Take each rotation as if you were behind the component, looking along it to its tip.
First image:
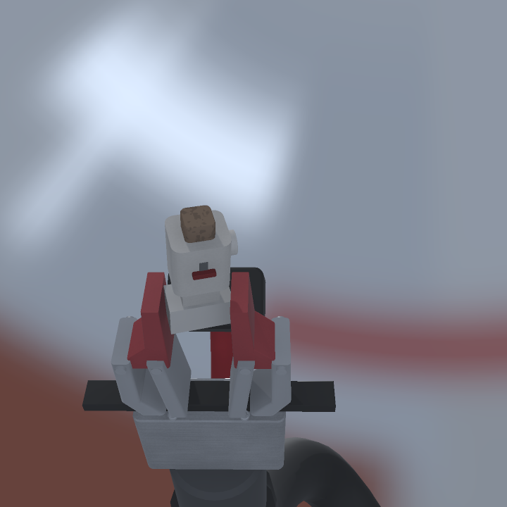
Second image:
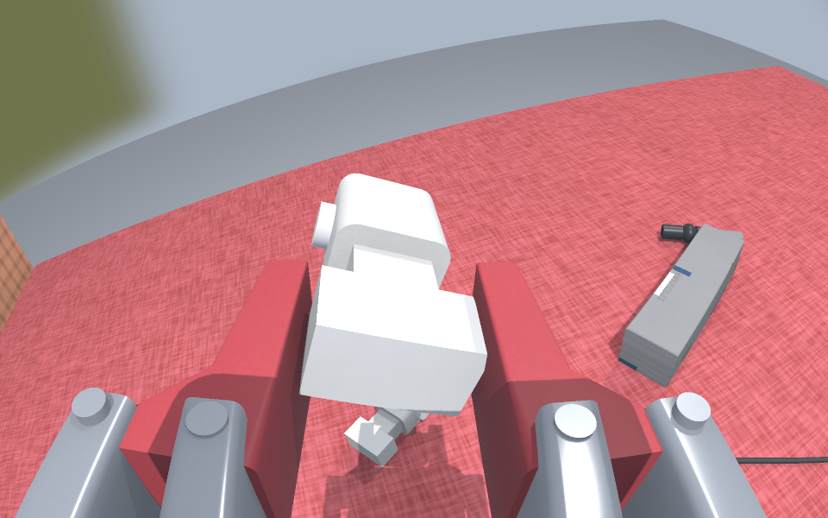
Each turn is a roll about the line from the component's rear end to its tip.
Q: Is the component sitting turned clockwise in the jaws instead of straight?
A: Yes
